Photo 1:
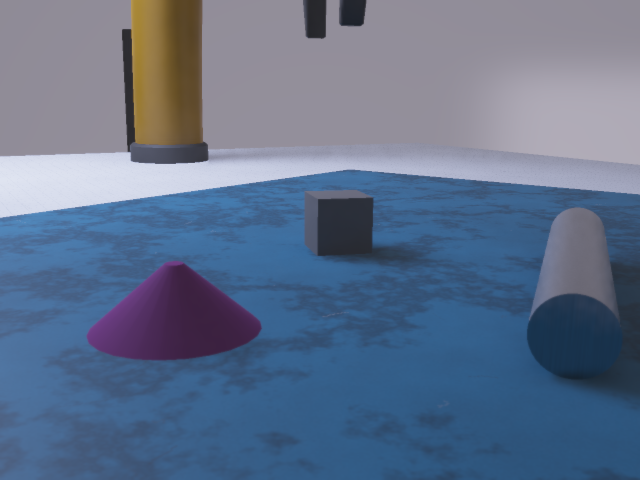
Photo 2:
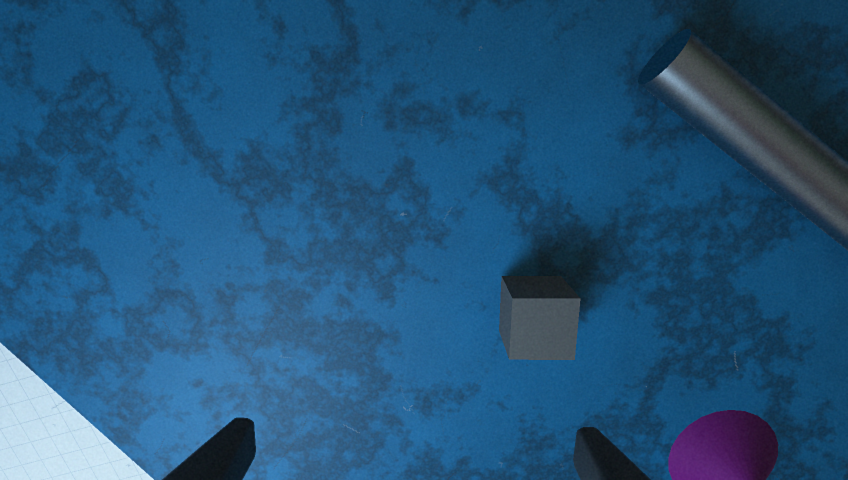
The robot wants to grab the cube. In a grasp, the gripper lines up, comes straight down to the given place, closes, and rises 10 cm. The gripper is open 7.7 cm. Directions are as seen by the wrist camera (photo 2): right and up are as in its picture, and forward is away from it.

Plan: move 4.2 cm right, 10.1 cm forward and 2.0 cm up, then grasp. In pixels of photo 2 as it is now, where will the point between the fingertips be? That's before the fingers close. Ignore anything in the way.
(511, 301)

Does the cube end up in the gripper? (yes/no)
yes

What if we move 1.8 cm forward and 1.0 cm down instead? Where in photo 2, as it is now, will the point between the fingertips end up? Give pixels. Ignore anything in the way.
(418, 448)

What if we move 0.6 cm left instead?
(388, 441)

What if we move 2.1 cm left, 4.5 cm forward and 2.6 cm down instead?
(356, 460)

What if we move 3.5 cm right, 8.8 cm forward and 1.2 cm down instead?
(500, 381)

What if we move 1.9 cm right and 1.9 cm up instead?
(495, 361)

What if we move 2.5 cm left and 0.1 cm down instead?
(310, 444)
